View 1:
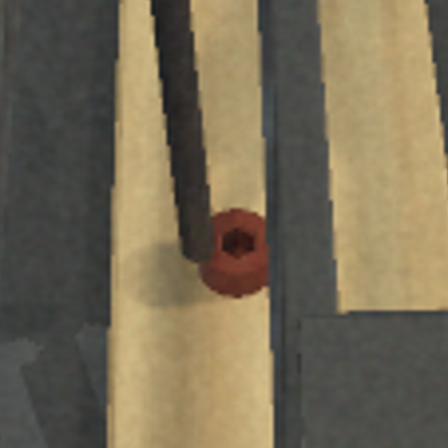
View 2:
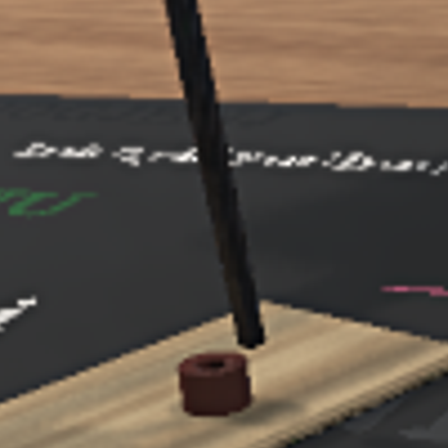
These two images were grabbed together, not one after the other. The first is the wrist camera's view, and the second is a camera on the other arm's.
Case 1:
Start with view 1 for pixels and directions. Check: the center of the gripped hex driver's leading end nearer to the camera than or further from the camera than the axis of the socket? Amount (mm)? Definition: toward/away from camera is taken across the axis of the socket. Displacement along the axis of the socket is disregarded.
Nearer, 3.3 mm
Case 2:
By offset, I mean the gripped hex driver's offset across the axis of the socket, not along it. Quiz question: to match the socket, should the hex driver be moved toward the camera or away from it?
Away from it
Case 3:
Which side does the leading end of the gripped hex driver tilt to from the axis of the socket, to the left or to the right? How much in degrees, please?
Right, 5 degrees
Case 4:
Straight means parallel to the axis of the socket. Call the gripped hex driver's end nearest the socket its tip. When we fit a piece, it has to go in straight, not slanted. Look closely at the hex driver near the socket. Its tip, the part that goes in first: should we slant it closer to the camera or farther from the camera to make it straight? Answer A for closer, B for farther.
B
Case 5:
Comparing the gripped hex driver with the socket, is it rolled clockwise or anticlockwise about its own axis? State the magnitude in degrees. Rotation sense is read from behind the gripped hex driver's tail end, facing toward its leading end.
Can't tell exactly from this view: somewhere between 40 degrees clockwise and 7 degrees clockwise. I'd look again from closer, or from another side.
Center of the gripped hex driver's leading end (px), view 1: x=198, y=252
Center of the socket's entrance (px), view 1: x=237, y=240
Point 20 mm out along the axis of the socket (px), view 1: x=243, y=140
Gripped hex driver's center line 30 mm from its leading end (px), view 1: x=175, y=53
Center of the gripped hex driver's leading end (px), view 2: x=252, y=343
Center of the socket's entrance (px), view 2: x=212, y=363
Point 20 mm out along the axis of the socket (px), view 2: x=193, y=209
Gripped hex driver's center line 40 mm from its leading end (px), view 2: x=190, y=45
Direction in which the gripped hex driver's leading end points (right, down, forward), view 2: [0.10, 0.83, 0.54]
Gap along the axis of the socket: 2.5 mm
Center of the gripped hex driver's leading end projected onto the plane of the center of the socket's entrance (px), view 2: x=254, y=361
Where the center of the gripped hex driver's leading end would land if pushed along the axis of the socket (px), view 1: x=198, y=264
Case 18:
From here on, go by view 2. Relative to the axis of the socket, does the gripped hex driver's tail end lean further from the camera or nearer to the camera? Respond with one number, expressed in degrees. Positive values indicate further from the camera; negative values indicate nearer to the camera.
-10
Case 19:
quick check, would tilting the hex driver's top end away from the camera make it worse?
no
